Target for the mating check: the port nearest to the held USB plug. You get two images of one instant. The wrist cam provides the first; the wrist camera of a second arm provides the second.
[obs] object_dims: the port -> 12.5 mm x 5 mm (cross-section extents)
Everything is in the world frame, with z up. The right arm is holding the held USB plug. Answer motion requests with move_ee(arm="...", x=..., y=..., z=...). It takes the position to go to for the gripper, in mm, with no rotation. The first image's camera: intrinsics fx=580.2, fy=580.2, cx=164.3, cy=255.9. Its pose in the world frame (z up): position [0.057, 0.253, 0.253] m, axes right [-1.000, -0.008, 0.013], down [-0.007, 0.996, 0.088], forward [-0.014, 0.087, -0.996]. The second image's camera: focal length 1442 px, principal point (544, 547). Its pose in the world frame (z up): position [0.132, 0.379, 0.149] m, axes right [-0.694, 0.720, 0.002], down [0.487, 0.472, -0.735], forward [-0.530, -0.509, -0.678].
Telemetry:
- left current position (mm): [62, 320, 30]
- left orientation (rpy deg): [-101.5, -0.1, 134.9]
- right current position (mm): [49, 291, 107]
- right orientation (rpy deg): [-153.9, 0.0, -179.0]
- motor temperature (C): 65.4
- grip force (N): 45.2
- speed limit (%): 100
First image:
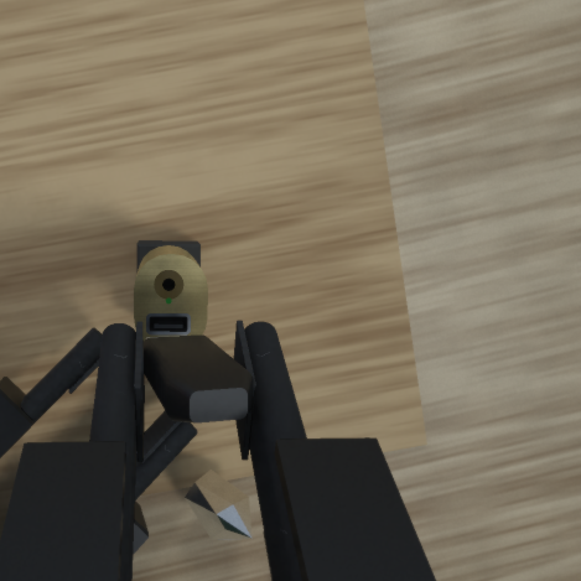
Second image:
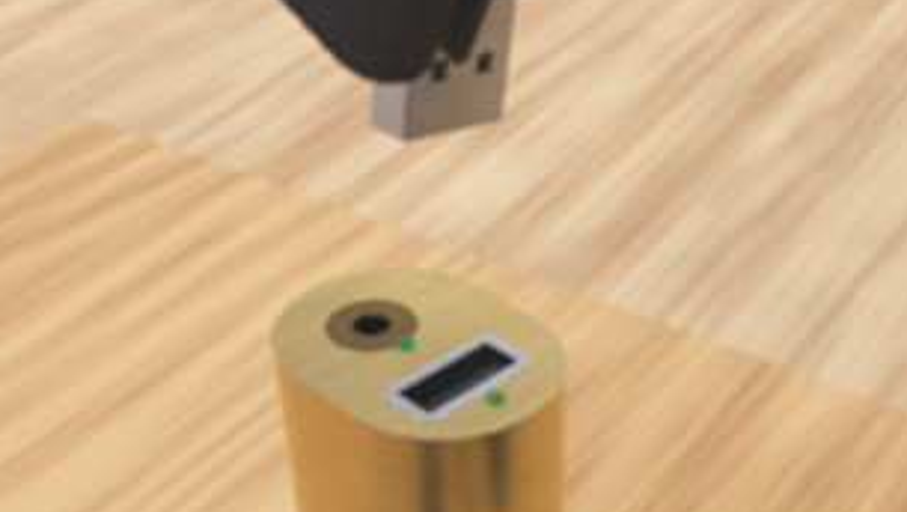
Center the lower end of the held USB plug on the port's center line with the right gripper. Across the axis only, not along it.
move_ee(arm="right", x=48, y=291, z=107)
